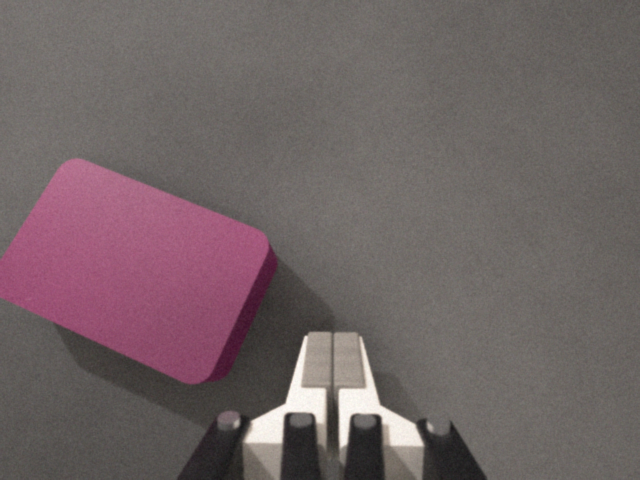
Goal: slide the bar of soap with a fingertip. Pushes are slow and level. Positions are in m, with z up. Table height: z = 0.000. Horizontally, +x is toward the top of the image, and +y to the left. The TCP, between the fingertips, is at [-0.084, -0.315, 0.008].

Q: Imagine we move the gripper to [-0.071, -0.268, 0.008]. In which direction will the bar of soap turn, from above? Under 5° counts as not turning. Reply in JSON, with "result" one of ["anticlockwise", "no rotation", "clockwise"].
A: {"result": "clockwise"}
